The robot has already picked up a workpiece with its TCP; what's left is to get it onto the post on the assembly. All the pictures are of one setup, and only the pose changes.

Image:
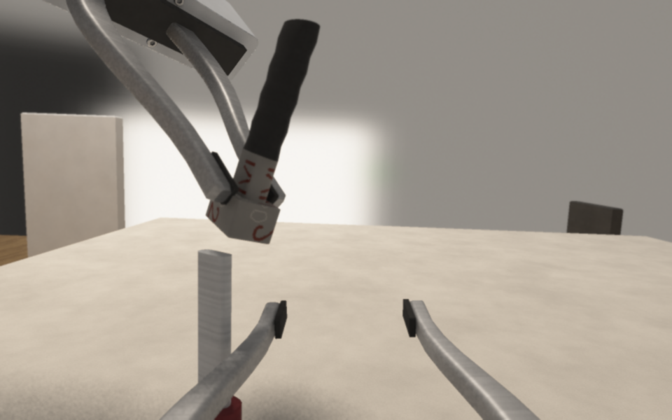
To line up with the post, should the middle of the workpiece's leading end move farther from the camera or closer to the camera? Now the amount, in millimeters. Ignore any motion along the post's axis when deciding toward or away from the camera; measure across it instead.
Closer, 1 mm
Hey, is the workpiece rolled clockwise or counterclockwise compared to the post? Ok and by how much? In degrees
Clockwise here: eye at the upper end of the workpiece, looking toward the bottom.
Clockwise, 21°
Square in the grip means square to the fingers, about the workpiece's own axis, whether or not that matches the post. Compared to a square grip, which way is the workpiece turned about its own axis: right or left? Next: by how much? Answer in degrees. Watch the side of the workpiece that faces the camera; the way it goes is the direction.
Left, 21°

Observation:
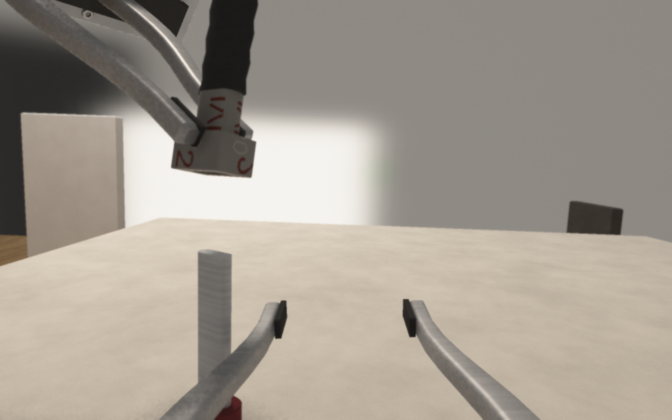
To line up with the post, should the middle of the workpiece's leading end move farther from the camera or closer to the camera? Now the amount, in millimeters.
Closer, 2 mm
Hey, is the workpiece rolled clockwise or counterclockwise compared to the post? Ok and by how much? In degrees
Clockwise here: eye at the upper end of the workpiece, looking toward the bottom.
Clockwise, 1°
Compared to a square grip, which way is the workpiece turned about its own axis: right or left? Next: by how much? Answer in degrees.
Left, 4°

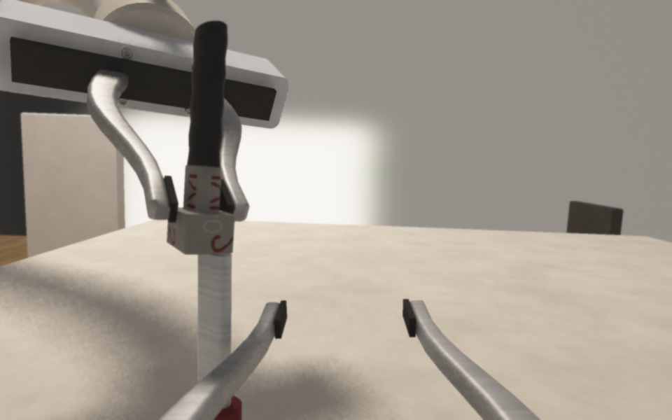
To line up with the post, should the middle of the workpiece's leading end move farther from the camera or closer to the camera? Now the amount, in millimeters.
Farther, 1 mm
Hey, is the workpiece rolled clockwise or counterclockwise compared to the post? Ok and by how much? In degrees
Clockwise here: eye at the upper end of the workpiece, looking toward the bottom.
Clockwise, 22°
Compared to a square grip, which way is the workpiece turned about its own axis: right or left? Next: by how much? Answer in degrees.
Right, 3°

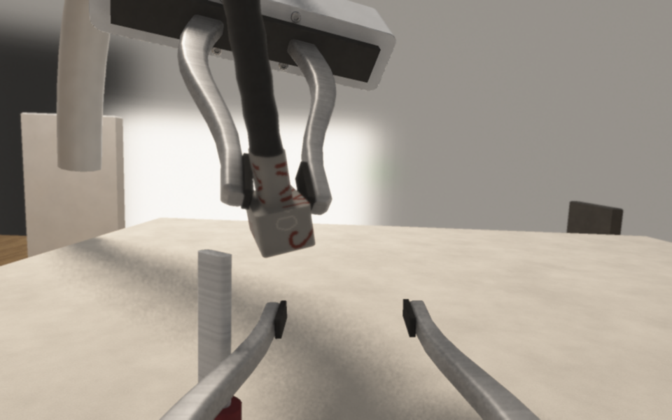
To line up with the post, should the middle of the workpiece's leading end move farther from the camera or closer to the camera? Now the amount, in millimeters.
Farther, 19 mm
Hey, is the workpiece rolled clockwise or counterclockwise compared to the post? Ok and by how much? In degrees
Clockwise, 37°
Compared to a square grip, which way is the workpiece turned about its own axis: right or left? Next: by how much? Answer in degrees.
Right, 2°

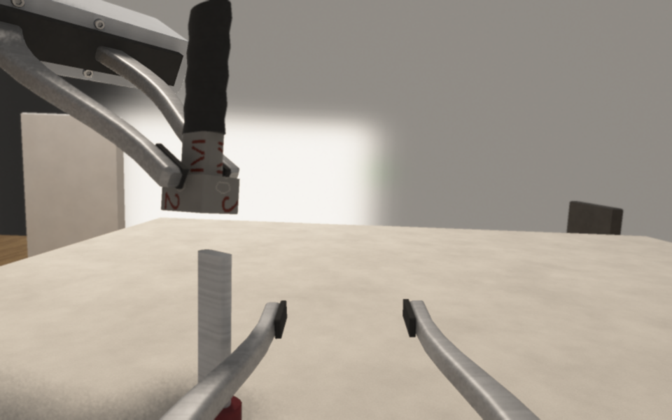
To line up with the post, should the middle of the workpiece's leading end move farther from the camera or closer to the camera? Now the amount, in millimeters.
Closer, 6 mm
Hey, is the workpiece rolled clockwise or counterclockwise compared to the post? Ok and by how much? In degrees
Clockwise, 4°
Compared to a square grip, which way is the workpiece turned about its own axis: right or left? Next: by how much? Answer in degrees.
Left, 3°

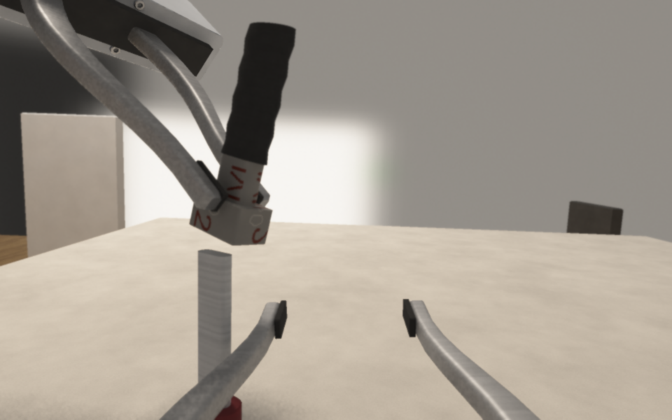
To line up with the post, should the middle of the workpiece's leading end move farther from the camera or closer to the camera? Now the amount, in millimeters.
Closer, 4 mm
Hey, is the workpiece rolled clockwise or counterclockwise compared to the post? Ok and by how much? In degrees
Clockwise, 2°
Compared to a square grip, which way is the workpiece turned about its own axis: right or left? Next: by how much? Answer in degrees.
Left, 7°
